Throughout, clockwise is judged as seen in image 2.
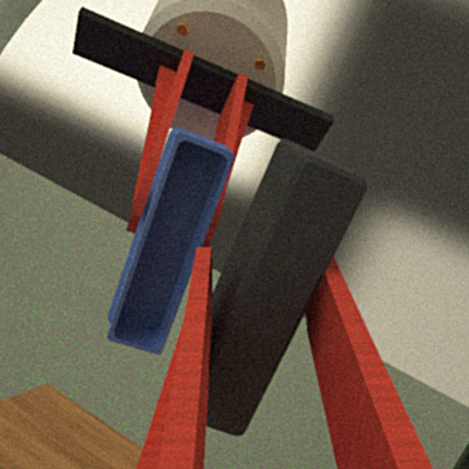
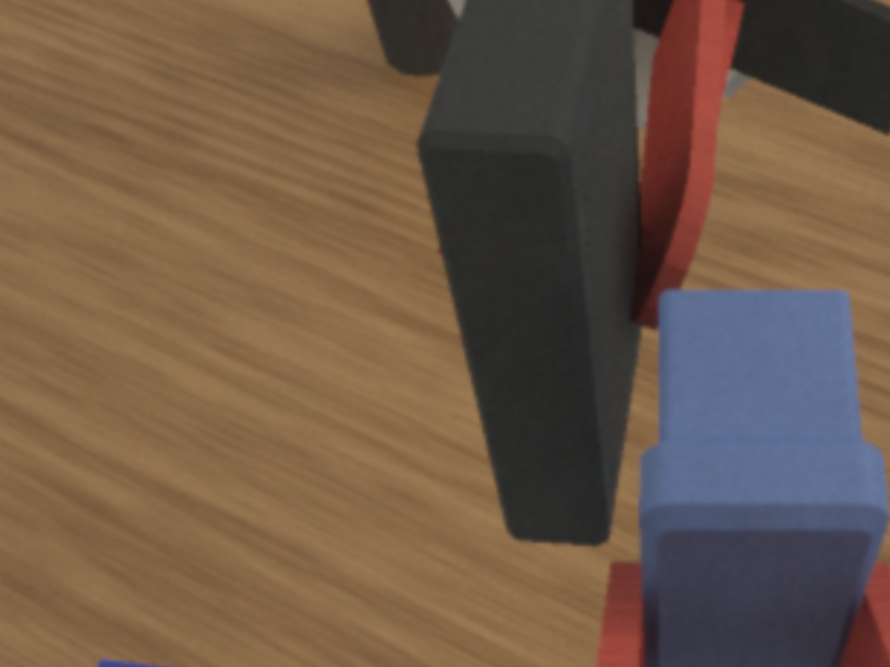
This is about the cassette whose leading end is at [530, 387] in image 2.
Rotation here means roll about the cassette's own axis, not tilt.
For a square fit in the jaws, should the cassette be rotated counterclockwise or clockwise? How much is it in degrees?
22° clockwise
